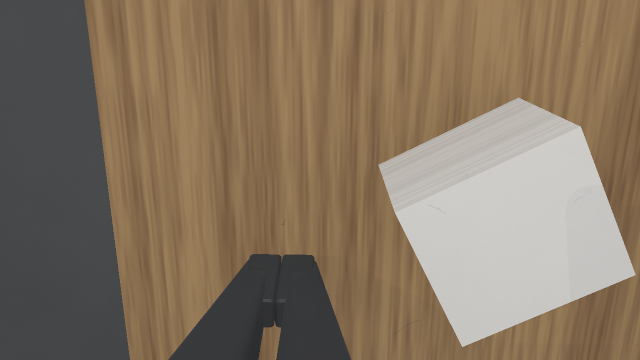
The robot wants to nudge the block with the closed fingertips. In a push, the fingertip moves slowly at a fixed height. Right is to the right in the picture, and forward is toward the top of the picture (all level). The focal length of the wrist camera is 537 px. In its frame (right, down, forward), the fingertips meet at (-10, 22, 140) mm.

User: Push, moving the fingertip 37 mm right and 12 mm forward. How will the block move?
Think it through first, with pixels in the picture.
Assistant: The push goes from (282, 266) to (428, 222).
In the picture, it goes mostly right.
The center of mass is at (492, 213). Projected to the push's height, it's at (486, 205).
The push's line passes through the center of mass.
Pushing right, through the center of mass, slides it with almost no turn.
Answer: It slides along with almost no turn.
